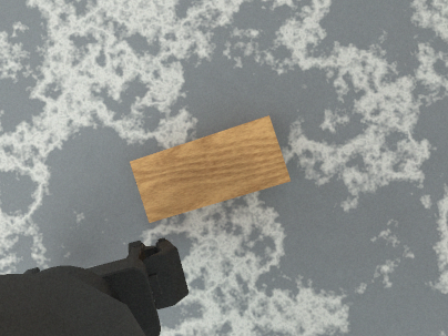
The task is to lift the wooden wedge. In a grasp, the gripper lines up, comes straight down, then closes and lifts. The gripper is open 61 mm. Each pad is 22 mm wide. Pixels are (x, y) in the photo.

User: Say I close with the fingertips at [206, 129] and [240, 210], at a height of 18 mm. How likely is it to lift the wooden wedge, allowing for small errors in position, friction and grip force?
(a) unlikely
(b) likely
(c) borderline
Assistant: b
